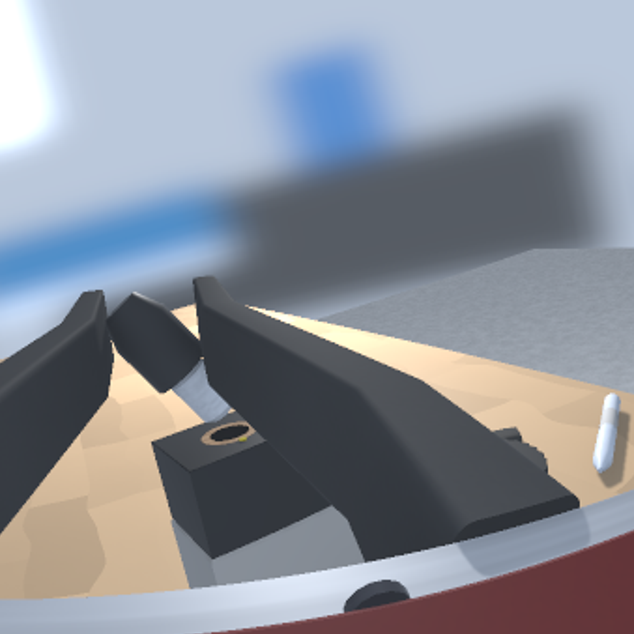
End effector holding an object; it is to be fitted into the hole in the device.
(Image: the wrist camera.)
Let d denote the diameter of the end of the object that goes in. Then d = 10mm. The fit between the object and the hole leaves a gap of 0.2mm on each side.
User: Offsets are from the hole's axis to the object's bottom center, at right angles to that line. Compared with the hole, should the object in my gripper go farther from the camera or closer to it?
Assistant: It should go farther from the camera.
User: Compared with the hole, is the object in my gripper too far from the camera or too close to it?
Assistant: It's too close to the camera.
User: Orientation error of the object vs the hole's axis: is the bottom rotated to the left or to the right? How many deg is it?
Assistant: 30 deg right
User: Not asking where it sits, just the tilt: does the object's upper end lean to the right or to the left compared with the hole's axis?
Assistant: Left
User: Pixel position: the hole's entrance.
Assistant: [229, 433]
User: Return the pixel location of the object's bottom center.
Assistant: [223, 410]
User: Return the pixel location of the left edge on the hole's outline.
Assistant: [209, 437]
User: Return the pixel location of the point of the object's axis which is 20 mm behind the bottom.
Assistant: [164, 352]
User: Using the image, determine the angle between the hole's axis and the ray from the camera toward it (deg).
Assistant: 71
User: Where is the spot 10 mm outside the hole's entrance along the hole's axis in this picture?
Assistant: [220, 396]
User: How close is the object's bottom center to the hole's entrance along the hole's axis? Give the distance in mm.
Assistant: 9 mm
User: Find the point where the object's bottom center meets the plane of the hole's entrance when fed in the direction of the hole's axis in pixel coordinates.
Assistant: [232, 445]
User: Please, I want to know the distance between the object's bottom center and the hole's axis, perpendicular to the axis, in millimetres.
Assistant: 10
